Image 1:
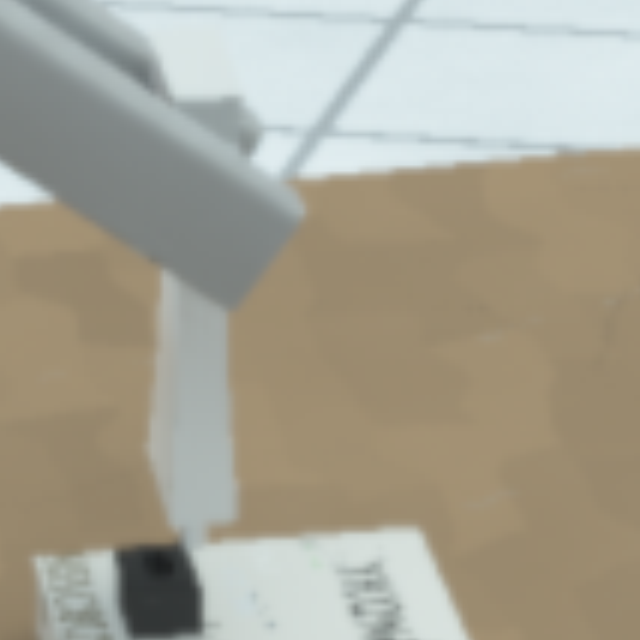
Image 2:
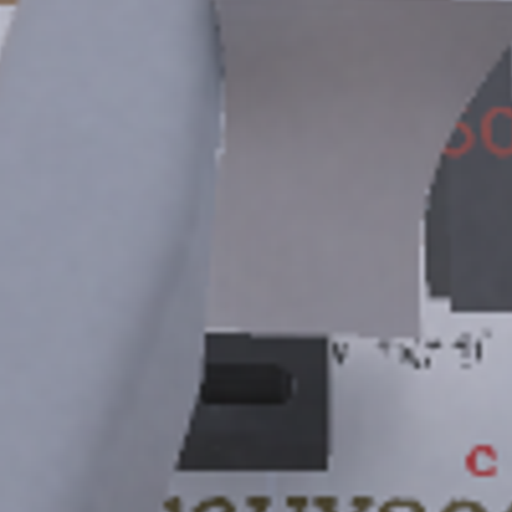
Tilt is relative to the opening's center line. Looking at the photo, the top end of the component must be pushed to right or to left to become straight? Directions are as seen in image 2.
left
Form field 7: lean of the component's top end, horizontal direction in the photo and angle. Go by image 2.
Right, 4.8°
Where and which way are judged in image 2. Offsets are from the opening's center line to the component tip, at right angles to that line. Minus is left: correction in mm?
-1.7 mm
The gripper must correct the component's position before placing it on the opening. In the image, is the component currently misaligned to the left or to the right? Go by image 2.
To the right
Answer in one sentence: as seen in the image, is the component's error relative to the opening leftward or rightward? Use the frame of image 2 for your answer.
Its error is rightward.
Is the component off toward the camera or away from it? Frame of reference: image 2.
away
